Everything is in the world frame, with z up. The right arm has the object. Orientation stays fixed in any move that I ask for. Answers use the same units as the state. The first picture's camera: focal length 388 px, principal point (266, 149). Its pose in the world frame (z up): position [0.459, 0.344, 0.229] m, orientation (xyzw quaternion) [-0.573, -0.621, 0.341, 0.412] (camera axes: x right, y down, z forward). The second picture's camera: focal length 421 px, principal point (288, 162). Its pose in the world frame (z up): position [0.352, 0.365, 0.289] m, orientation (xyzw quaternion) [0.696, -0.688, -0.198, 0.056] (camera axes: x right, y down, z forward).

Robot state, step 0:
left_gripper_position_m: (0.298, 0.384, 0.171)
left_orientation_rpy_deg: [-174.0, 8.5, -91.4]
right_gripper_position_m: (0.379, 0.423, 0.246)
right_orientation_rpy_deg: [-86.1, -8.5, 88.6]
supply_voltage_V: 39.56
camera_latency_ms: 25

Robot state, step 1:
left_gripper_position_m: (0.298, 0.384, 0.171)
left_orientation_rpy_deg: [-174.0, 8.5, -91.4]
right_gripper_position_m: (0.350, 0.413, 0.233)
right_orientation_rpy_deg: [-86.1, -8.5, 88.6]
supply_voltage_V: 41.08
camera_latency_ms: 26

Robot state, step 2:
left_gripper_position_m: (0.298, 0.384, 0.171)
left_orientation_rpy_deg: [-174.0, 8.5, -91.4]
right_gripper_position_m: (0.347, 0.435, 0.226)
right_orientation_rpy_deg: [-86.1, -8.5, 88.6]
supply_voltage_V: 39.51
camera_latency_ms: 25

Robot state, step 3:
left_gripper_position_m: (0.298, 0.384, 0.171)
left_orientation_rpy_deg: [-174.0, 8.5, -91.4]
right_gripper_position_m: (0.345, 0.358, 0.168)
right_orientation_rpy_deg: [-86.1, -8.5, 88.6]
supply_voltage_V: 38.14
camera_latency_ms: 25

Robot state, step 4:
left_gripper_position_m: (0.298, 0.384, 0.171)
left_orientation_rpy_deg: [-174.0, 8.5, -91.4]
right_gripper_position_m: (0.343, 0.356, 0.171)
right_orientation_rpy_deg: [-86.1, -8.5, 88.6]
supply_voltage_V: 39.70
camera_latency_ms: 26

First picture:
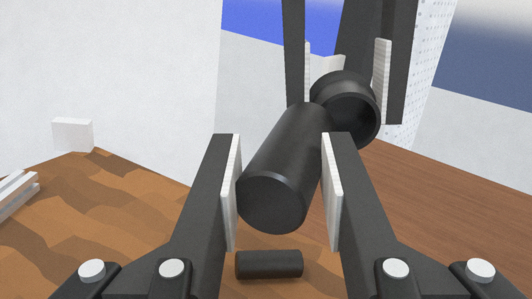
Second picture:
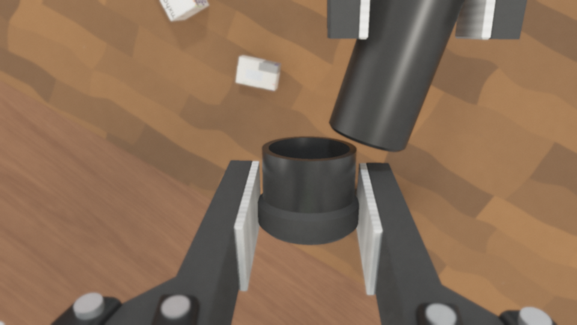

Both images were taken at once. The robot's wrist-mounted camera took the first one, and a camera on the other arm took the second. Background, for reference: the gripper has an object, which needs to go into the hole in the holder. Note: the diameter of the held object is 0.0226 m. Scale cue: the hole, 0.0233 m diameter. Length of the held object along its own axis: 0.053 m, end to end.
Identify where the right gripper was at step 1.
(0.350, 0.413, 0.233)
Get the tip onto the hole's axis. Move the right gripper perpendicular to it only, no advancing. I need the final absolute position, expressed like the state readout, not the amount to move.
(0.343, 0.372, 0.173)
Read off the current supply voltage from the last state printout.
39.70 V
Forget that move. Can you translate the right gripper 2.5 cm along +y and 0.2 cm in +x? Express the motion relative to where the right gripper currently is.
(0.002, 0.025, 0.000)
